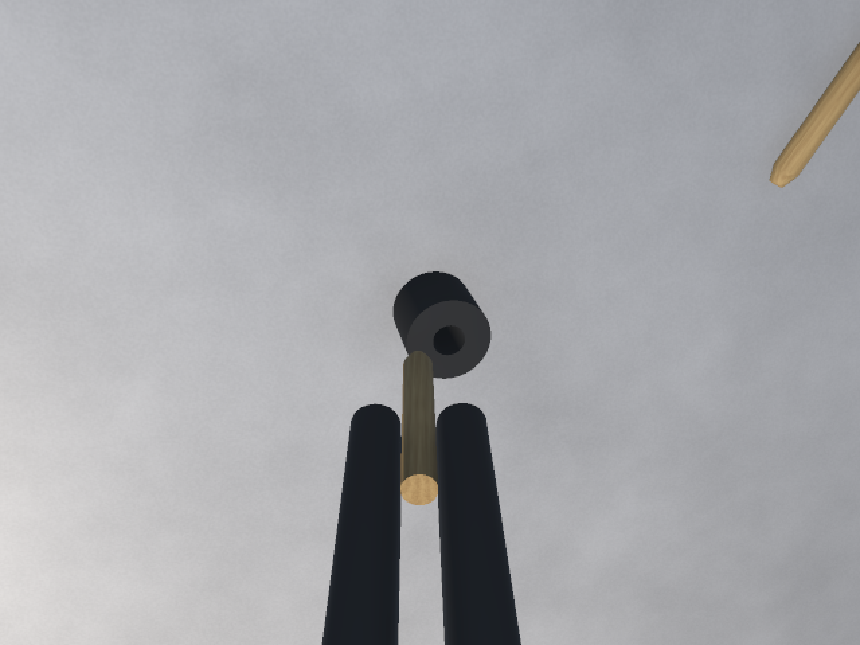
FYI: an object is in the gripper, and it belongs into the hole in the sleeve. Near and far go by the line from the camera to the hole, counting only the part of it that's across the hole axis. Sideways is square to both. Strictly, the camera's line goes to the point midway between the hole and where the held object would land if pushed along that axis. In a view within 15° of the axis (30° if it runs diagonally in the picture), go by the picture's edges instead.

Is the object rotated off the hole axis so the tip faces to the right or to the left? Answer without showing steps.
Right

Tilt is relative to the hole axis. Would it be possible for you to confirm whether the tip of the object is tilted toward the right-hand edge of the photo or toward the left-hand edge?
It is tilted toward the right-hand edge.

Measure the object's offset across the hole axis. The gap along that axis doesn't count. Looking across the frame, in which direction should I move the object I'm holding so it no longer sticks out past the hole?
To the right.
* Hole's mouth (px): (449, 340)
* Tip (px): (417, 357)
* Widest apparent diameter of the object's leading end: 16 px
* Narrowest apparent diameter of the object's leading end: 14 px
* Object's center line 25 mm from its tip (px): (418, 411)
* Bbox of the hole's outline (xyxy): [433, 325, 465, 355]
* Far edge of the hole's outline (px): (455, 353)
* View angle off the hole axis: 30°
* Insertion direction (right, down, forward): [-0.20, -0.42, 0.88]
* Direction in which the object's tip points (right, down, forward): [-0.01, -0.43, 0.90]
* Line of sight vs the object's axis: 28°
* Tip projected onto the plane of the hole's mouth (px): (415, 352)
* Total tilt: 11°
